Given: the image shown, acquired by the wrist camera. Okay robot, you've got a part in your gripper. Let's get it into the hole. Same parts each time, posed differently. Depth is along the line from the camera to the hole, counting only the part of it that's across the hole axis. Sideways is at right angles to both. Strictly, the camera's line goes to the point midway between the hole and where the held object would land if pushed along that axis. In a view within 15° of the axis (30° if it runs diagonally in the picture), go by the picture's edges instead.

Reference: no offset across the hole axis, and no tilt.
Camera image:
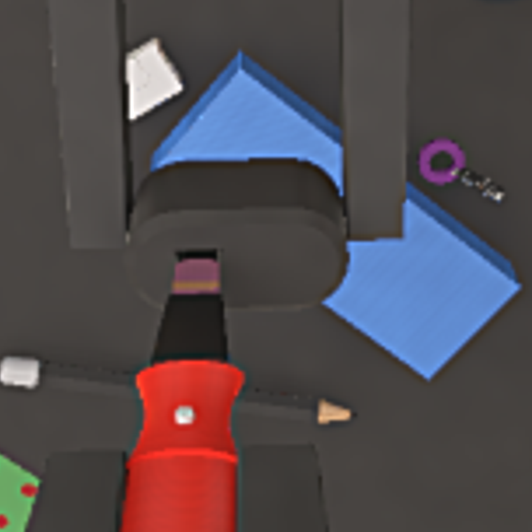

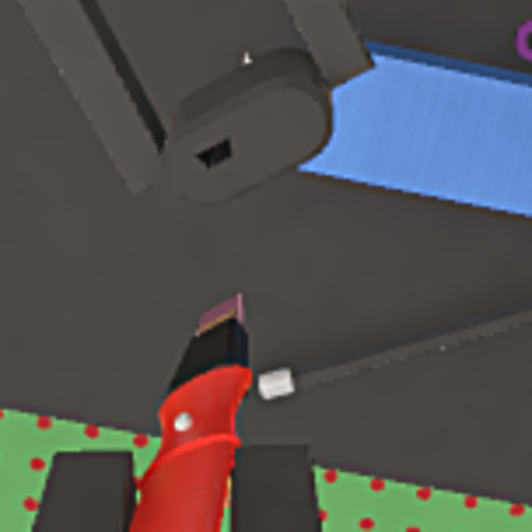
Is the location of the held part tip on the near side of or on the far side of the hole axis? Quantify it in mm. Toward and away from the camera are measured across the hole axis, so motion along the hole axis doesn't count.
6 mm to the far side
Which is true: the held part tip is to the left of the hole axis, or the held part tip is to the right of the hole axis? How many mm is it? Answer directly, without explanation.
5 mm right

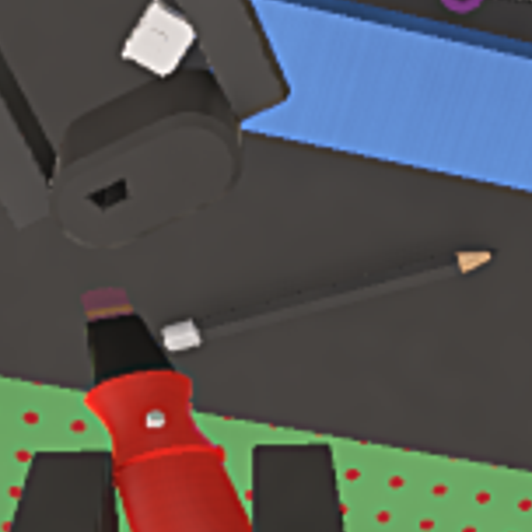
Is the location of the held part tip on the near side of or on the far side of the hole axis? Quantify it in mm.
4 mm to the far side

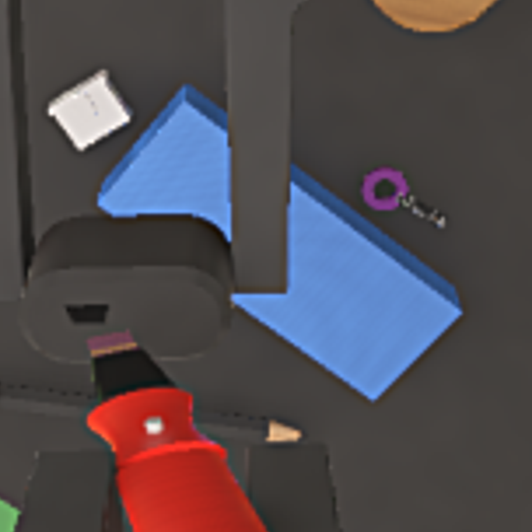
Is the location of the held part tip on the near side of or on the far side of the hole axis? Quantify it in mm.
2 mm to the near side
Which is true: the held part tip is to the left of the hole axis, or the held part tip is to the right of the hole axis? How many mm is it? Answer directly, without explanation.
3 mm right

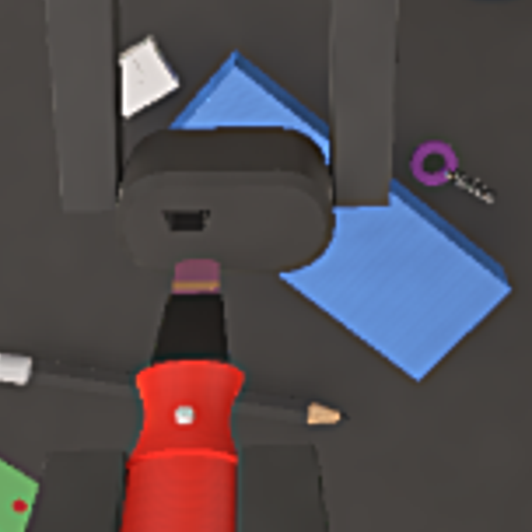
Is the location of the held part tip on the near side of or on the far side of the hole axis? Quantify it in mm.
4 mm to the far side
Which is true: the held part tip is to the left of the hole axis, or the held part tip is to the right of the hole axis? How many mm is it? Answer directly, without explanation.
2 mm right

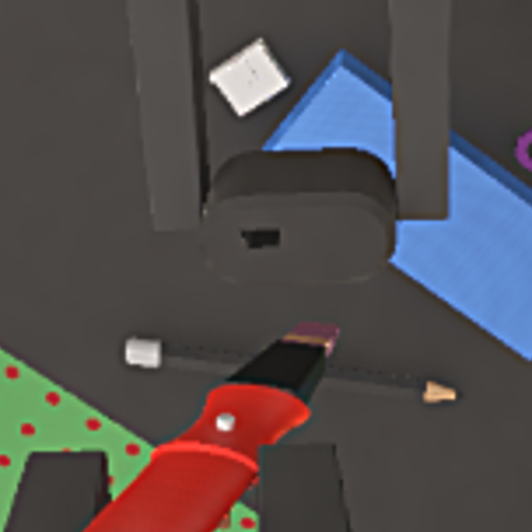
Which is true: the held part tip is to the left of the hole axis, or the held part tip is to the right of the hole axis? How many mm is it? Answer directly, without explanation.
12 mm right

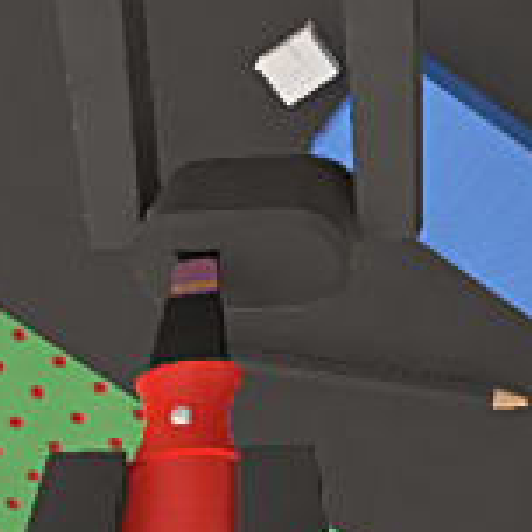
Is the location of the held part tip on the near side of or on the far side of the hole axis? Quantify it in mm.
0 mm

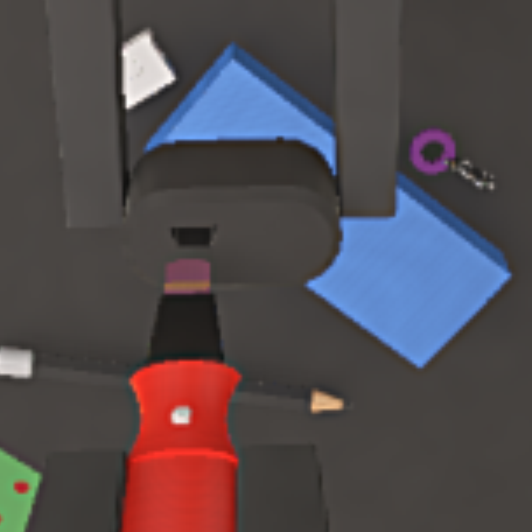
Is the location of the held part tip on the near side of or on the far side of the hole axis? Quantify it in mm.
2 mm to the far side
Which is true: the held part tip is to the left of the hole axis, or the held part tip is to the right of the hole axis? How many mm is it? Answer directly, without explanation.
0 mm
